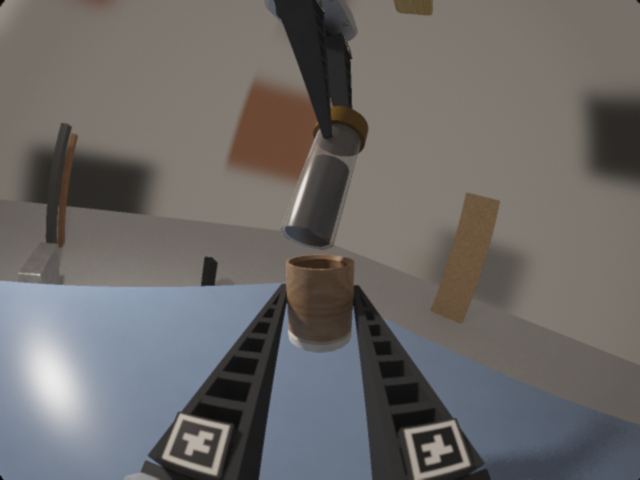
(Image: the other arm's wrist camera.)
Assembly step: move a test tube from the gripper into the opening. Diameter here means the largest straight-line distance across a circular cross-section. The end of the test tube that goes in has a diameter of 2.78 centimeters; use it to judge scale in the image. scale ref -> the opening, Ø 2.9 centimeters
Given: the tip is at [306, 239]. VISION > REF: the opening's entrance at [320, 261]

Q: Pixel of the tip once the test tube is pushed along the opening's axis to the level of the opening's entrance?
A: [306, 262]

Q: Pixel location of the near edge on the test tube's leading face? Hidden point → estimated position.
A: [309, 232]

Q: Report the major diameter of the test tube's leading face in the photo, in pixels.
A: 50

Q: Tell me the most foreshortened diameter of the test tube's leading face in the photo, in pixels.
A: 15

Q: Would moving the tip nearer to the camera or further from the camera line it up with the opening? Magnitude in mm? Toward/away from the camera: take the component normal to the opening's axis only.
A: Unclear from this view: somewhere between 5.0 mm nearer and 6.0 mm further. A closer look or another angle would help.

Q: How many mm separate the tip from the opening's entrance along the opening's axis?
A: 11.5 mm

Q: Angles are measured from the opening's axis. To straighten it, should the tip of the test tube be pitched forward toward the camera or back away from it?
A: The tip should be pitched back away from the camera.

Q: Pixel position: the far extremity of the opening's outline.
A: [319, 255]

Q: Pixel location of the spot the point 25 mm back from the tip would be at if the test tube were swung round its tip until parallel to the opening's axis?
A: [306, 189]

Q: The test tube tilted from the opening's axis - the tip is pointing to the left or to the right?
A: left

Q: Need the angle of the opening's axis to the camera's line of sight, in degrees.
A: 77

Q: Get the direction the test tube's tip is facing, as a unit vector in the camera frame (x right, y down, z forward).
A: [-0.27, 0.91, -0.31]

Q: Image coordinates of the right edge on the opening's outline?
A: [347, 260]

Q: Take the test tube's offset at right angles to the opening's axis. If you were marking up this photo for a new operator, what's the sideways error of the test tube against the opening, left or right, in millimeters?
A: Left, 7.1 mm

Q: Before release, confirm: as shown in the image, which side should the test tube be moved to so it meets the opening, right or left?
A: Right
